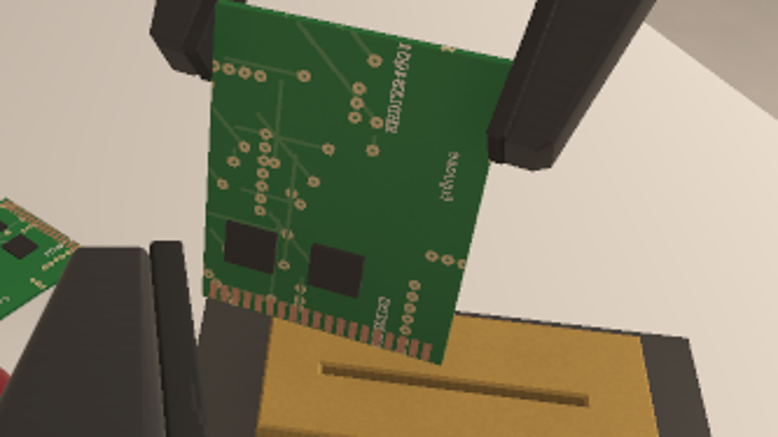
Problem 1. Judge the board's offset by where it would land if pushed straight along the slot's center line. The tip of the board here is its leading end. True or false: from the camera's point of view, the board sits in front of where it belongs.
False
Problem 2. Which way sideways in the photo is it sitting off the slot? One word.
left
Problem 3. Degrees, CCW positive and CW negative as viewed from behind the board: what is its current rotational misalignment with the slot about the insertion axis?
-14°
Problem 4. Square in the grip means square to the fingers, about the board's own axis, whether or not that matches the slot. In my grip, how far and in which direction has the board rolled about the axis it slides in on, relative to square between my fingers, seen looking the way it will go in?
5° counterclockwise
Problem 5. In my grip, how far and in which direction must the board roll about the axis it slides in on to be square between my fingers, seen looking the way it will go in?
5° clockwise
